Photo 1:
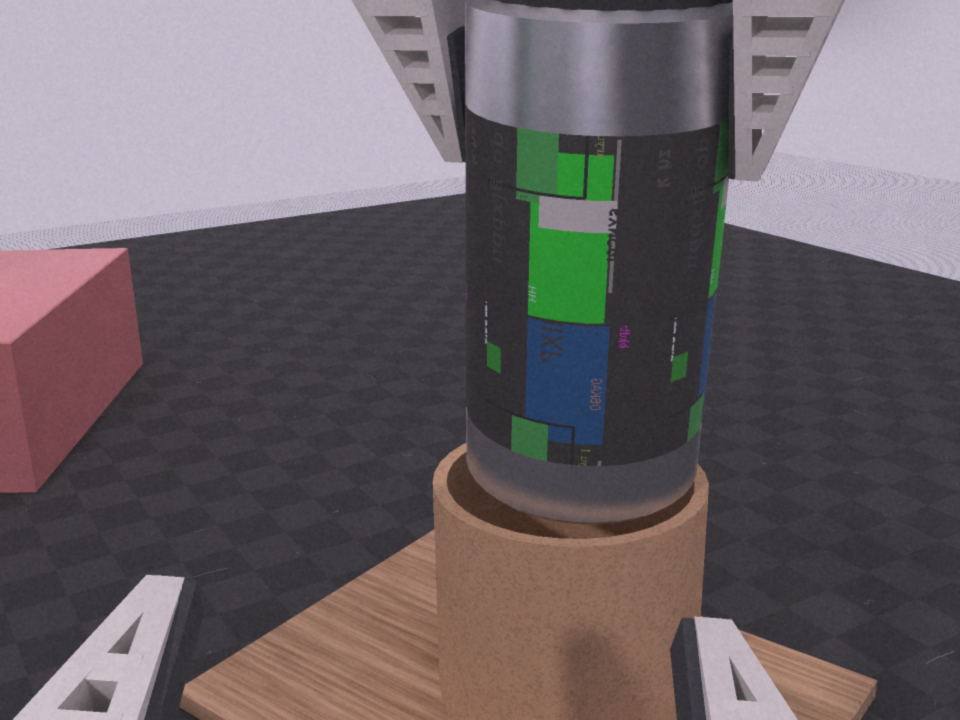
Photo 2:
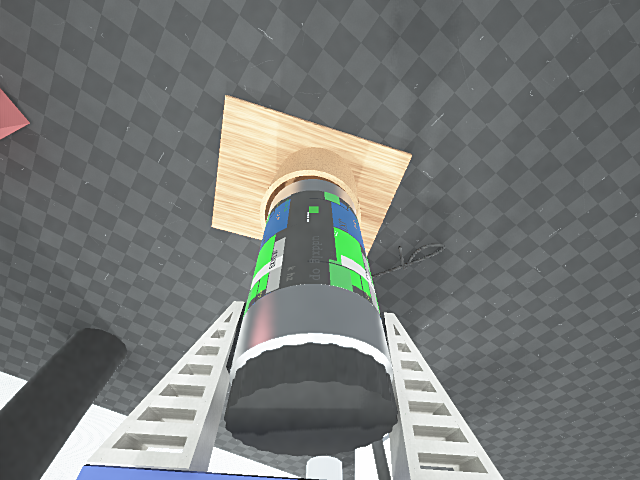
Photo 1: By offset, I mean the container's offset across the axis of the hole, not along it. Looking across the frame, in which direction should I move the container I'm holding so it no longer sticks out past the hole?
To the left.
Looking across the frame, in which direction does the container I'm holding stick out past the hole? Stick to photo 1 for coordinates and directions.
To the right.
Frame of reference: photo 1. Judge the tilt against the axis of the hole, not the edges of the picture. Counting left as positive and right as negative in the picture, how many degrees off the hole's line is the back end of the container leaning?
-2°
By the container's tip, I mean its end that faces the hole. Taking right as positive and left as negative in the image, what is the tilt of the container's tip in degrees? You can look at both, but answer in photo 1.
-2°
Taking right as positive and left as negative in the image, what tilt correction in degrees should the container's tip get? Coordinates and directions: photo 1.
2°
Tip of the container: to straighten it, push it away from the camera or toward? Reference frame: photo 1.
Toward
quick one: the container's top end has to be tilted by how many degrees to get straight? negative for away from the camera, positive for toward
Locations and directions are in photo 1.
-6°
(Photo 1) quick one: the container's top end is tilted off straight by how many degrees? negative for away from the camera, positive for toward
+6°
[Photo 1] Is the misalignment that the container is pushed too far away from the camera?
Yes
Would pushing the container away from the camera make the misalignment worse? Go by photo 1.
Yes
